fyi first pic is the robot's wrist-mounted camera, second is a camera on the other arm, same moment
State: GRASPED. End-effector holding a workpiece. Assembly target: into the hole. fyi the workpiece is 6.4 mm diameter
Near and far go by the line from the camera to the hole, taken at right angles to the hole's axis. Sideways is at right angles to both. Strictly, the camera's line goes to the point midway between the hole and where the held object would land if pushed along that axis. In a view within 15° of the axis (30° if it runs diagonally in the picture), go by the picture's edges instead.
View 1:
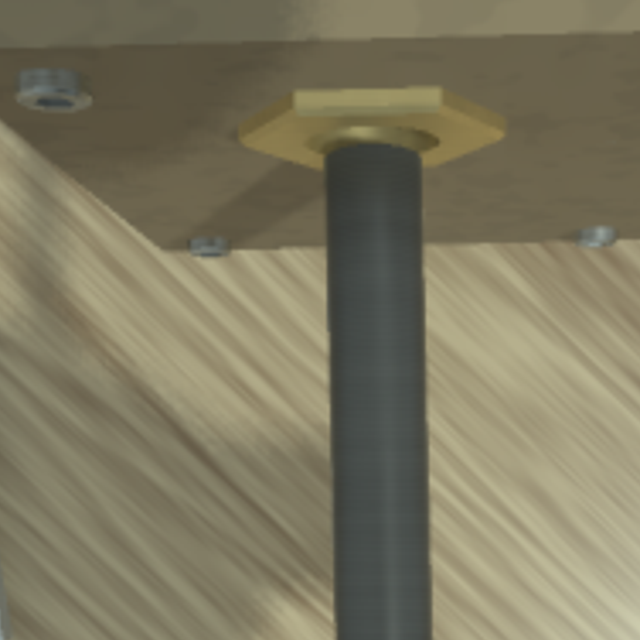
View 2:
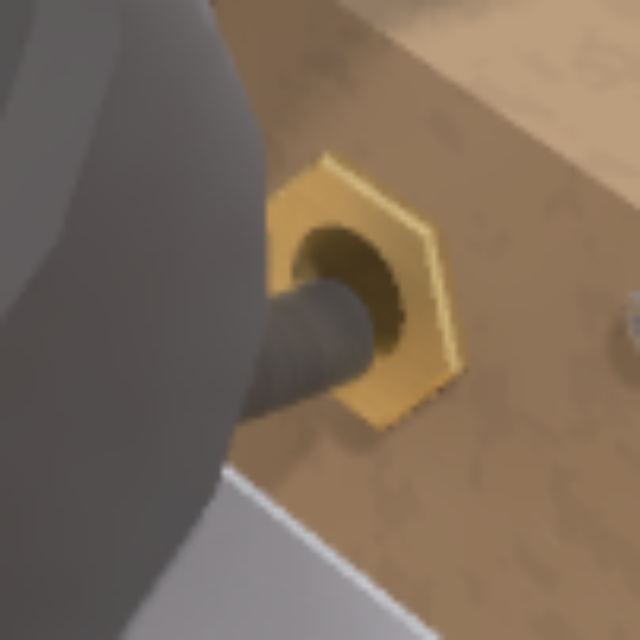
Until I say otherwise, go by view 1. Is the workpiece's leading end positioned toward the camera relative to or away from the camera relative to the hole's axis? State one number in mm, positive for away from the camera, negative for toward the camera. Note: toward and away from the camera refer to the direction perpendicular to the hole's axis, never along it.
+3

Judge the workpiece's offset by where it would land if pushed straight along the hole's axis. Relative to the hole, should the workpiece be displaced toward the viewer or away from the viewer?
Toward the viewer

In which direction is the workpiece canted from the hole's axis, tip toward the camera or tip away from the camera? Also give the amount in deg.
Away, 6 deg

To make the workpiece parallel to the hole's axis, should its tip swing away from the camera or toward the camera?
Toward
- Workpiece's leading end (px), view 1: (372, 160)
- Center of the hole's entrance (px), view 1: (372, 143)
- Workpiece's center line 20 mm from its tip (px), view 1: (380, 470)
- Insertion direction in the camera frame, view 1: [-0.03, -1.00, -0.09]
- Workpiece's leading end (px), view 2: (332, 331)
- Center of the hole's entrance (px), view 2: (347, 295)
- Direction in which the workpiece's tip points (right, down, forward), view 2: [0.76, -0.14, 0.64]
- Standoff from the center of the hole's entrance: 0 mm
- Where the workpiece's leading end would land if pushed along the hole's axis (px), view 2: (338, 329)
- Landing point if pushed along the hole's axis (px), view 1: (372, 152)
